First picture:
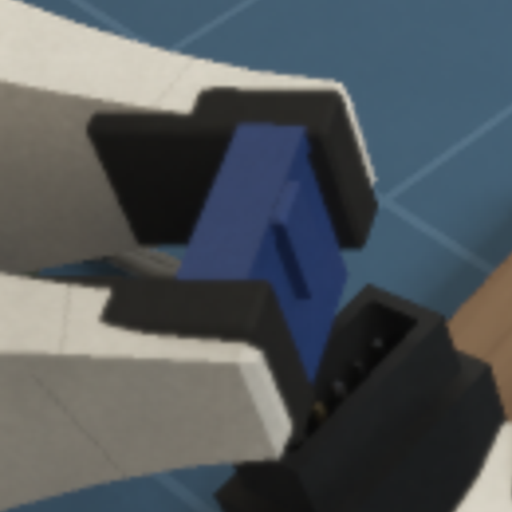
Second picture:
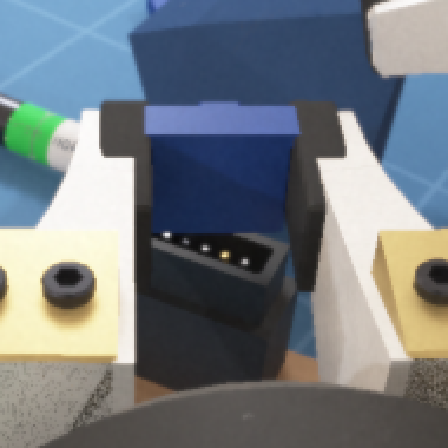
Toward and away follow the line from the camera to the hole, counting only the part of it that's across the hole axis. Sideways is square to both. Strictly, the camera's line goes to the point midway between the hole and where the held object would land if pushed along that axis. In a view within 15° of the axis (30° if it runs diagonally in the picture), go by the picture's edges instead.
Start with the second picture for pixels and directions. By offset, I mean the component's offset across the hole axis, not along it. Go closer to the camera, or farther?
Farther.
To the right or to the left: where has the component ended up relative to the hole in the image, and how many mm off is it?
To the right, 1 mm
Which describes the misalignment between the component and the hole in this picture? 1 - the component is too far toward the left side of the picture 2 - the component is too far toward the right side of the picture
2
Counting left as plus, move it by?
1 mm
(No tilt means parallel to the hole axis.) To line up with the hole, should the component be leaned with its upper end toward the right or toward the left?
Its upper end should be leaned toward the right.
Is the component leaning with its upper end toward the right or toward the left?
Its upper end is leaning toward the left.
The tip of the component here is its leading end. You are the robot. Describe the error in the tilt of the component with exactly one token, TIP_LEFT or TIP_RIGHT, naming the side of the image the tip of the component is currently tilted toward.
TIP_RIGHT
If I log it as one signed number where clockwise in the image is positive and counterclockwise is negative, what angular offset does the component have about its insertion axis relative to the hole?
-26°
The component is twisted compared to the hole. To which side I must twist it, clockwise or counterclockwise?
Clockwise
